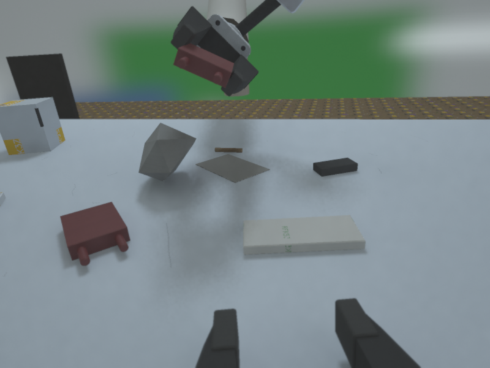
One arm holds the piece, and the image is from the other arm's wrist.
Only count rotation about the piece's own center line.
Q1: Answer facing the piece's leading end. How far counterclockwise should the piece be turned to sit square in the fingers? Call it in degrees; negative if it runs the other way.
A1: -19
